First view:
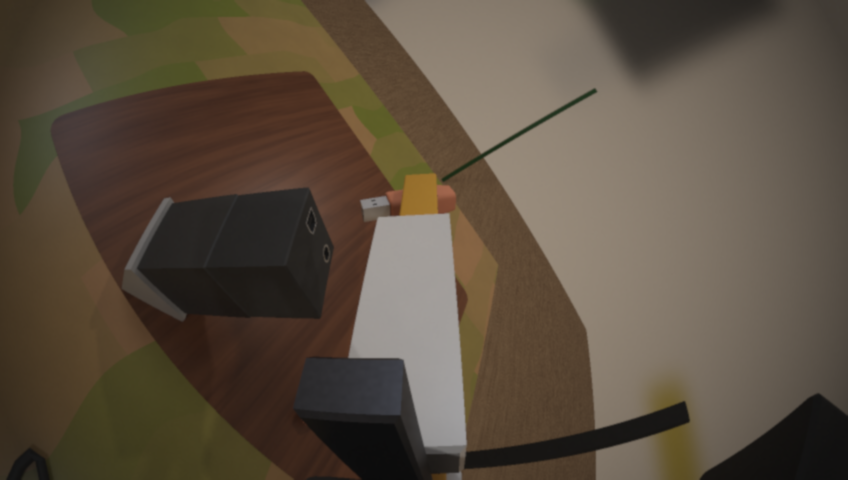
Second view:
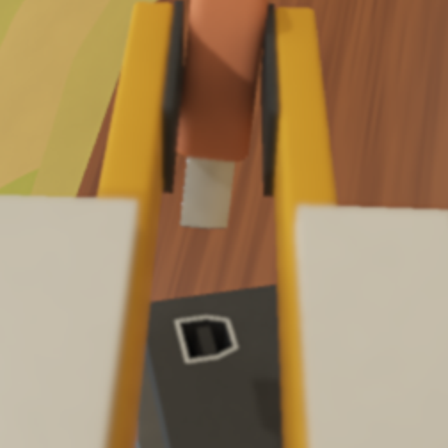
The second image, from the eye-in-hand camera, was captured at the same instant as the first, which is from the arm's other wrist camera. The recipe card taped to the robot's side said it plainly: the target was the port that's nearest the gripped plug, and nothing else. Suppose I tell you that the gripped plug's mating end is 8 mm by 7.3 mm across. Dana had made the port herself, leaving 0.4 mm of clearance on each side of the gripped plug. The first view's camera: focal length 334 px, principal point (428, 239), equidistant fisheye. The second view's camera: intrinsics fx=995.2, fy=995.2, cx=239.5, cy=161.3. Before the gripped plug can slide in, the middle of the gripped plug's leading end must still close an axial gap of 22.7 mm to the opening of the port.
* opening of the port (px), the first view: (311, 221)
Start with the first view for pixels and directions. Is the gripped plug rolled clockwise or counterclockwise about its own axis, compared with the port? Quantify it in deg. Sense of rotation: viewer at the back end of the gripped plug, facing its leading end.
clockwise, 14°
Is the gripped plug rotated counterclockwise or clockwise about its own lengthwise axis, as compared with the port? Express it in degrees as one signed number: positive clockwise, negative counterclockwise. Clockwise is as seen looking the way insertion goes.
14
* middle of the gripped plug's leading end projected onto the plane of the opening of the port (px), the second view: (201, 320)
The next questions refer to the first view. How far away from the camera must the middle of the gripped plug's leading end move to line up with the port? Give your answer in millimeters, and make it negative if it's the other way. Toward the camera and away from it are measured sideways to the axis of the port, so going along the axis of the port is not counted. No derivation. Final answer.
-2.8
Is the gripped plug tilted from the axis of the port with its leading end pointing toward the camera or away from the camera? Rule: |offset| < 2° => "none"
toward
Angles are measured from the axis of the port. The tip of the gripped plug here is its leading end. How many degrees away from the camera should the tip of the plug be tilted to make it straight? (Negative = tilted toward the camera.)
18°
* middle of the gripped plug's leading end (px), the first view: (361, 211)
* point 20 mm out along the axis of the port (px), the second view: (209, 249)
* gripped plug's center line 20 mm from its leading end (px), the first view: (406, 204)
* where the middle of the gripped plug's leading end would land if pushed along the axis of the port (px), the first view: (313, 215)
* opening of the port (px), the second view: (206, 337)
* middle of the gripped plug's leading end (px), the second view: (204, 219)
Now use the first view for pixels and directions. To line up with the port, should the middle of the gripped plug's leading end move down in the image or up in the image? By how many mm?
down, 3.0 mm
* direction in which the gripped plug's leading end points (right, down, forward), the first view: [-0.95, 0.18, -0.27]
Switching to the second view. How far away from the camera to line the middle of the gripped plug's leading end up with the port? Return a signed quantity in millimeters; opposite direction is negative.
-4.0
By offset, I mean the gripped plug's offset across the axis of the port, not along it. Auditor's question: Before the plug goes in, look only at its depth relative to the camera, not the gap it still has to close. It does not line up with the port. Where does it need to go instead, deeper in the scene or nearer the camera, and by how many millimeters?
Nearer the camera, 4.0 mm
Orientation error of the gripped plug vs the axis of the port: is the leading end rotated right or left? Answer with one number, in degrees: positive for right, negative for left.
-5
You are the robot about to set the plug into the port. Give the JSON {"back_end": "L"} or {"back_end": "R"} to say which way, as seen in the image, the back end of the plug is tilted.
{"back_end": "R"}
